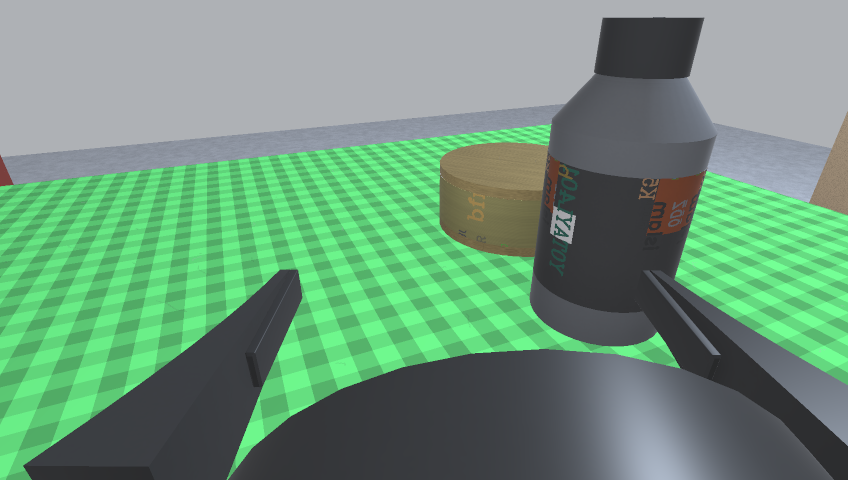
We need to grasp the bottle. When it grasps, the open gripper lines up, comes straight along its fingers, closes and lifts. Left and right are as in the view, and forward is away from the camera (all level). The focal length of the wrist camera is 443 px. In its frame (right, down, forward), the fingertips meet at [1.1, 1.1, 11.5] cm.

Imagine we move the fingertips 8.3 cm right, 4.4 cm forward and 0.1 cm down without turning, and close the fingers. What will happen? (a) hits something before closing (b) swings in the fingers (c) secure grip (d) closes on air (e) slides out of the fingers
a
